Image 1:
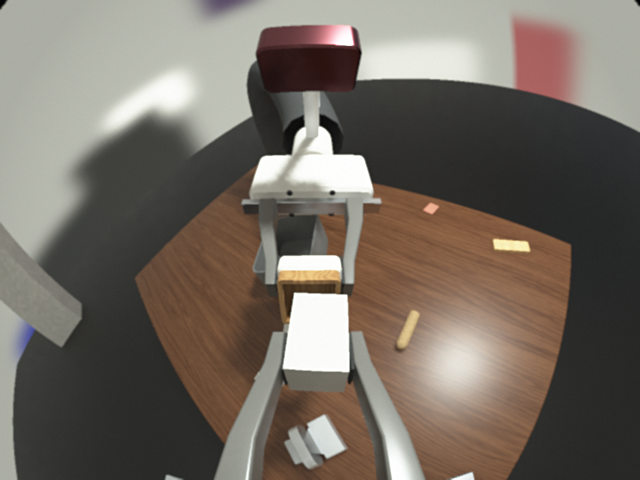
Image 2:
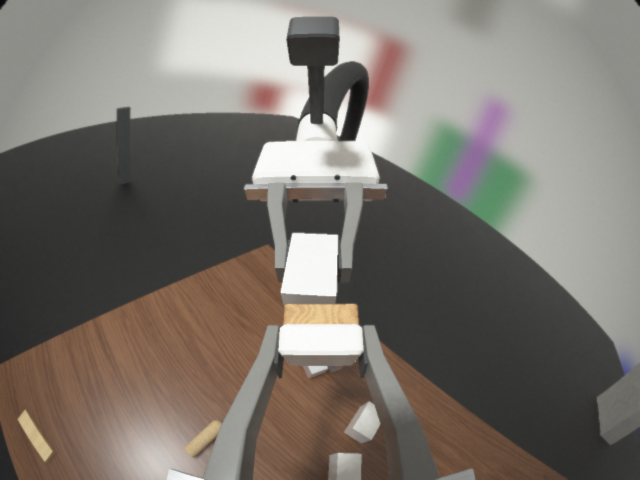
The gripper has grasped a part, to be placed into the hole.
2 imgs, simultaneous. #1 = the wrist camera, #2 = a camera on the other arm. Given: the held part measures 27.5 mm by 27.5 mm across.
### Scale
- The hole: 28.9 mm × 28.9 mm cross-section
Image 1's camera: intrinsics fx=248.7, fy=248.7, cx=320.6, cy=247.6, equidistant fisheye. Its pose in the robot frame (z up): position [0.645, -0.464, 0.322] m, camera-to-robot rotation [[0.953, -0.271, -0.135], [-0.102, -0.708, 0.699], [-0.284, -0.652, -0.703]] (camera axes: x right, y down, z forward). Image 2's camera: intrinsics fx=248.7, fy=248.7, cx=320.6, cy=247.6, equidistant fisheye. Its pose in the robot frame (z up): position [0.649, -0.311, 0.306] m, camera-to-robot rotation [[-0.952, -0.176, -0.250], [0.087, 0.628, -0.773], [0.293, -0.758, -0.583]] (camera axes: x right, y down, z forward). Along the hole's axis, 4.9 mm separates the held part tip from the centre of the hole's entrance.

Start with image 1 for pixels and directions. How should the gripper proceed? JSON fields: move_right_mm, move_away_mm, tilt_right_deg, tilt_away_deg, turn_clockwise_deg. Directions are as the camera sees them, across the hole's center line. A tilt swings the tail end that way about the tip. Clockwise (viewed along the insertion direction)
{"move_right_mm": -6.4, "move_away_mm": -0.3, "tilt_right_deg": 3, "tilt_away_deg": -8, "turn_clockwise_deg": 0}

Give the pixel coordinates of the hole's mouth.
(309, 304)

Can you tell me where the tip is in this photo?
(320, 310)

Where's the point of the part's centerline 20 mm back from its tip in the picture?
(318, 340)

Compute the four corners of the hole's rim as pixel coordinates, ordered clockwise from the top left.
(282, 284), (335, 284), (333, 320), (286, 321)

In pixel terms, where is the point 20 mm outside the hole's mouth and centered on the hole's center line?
(308, 329)

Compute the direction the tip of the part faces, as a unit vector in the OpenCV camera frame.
[0.04, -0.61, 0.79]

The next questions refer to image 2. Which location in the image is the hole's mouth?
(321, 316)

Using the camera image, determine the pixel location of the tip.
(309, 308)

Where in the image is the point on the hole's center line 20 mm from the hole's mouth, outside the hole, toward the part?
(321, 283)

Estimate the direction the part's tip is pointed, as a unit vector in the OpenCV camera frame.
[-0.06, 0.73, -0.69]

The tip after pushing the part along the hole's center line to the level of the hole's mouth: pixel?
(309, 316)

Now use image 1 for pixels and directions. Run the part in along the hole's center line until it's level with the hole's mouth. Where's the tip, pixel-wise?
(320, 304)

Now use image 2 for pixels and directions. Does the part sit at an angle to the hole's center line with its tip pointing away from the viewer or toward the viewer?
Toward

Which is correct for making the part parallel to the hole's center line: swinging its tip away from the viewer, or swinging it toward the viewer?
Away
